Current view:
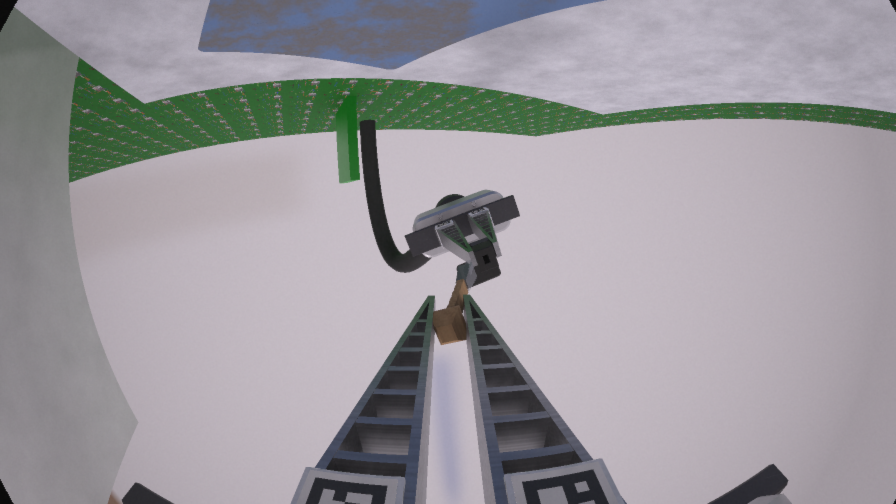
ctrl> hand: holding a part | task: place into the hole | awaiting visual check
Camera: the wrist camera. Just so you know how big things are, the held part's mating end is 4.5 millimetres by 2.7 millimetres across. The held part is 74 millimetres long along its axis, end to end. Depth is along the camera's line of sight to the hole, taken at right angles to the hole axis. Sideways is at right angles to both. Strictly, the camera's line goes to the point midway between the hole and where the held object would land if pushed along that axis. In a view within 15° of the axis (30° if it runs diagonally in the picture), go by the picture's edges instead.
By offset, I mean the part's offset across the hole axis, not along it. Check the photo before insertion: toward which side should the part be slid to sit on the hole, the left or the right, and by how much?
The right, 10 mm
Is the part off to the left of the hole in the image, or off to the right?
It's off to the left.
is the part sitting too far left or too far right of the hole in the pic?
too far left
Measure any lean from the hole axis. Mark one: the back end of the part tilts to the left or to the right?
left
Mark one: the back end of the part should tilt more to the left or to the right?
right
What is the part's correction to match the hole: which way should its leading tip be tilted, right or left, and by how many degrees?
Left, 11 degrees
